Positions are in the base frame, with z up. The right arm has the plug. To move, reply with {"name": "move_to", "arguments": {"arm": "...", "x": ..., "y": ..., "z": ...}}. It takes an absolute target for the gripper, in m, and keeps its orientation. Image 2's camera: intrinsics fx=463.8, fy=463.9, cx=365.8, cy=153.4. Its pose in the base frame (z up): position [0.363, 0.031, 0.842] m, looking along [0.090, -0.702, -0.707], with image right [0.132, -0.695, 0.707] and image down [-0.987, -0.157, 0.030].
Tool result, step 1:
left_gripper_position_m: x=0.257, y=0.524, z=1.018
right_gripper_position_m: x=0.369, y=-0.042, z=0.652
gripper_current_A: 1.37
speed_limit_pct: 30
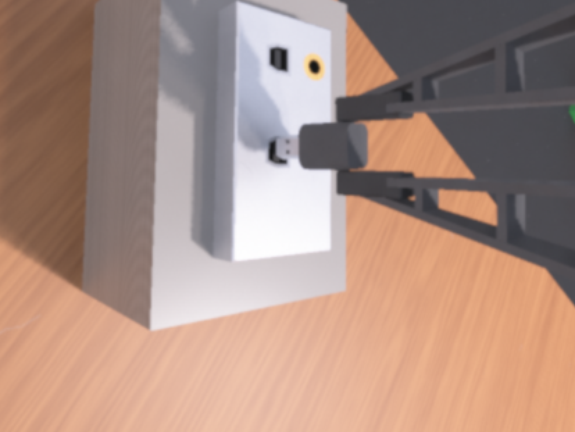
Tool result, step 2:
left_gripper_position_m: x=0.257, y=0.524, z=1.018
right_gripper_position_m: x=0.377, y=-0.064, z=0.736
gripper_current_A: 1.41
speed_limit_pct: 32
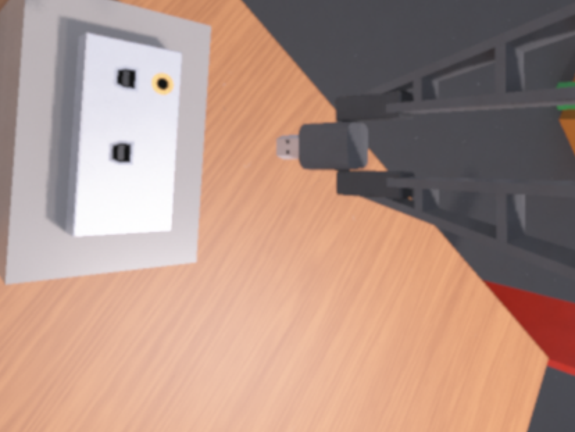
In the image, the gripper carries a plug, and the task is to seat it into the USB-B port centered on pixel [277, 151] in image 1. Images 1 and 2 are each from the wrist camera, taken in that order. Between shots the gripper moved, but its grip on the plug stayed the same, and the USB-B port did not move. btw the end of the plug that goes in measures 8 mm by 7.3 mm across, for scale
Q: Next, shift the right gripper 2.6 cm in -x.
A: {"name": "move_to", "arguments": {"arm": "right", "x": 0.351, "y": -0.064, "z": 0.736}}
